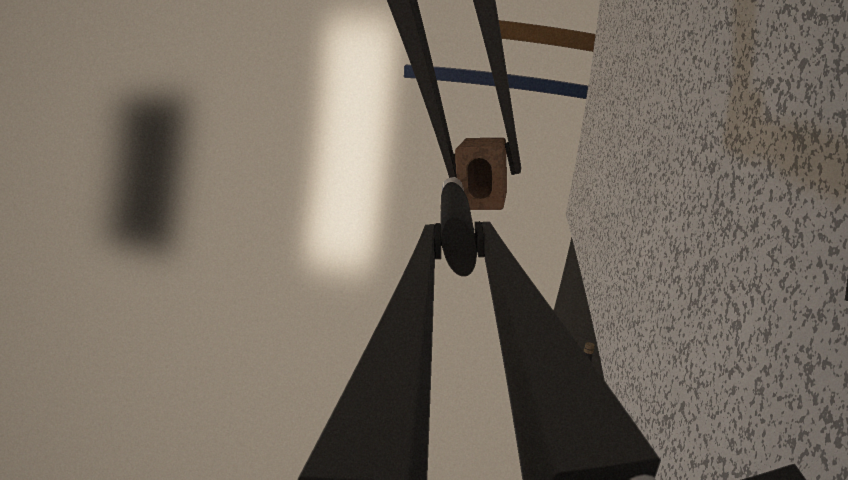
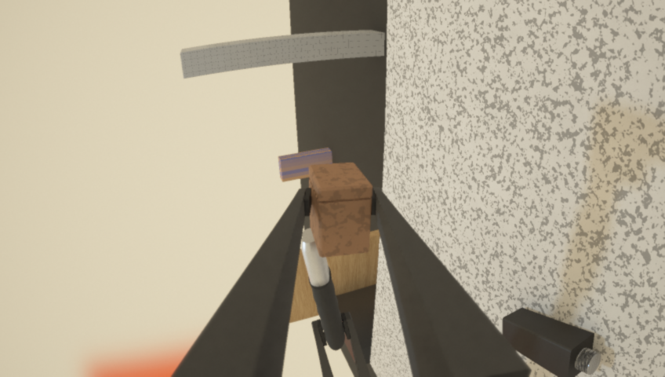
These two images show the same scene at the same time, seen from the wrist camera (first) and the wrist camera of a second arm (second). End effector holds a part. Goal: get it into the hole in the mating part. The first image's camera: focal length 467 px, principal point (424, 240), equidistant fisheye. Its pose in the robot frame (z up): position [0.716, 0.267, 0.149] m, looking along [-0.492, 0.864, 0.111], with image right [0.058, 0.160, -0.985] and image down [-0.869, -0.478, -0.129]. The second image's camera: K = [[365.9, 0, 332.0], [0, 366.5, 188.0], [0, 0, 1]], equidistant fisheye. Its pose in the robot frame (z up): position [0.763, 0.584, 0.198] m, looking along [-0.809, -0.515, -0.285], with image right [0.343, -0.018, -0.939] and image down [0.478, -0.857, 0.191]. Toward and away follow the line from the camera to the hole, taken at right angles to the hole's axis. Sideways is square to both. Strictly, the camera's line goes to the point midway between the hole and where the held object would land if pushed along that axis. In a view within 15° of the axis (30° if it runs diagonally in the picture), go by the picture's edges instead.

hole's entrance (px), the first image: (479, 178)
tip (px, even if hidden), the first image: (454, 193)
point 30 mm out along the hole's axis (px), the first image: (471, 195)
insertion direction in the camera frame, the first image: [0.22, -0.35, 0.91]
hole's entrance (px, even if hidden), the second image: (337, 238)
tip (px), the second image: (309, 235)
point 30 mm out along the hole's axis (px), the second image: (337, 288)
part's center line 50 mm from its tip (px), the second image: (328, 309)
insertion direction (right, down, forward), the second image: [0.00, -0.92, -0.38]
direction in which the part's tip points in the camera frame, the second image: [-0.18, -0.90, -0.40]
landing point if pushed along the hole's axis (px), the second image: (309, 233)
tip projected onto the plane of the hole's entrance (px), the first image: (454, 193)
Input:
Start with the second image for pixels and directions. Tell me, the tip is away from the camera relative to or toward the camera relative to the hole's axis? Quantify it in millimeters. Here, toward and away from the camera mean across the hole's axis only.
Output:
away, 5 mm
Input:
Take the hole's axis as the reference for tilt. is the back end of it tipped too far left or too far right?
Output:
right
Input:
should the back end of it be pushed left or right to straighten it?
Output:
left
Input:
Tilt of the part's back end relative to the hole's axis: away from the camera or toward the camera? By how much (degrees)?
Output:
away, 1.4°
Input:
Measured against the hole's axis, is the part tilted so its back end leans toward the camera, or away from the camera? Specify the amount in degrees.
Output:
away, 1.4°
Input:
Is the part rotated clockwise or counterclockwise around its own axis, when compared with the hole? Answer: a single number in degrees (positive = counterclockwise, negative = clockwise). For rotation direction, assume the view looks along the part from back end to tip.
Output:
9.6
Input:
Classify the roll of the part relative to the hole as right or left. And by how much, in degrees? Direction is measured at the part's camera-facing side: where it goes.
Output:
left, 9.6°
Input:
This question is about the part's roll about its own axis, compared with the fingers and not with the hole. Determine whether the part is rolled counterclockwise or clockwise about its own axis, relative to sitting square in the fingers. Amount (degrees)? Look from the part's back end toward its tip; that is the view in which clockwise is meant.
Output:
counterclockwise, 9.6°
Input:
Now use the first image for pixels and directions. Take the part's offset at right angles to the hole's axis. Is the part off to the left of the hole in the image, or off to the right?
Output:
It's off to the left.
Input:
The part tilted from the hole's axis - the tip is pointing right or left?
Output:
left
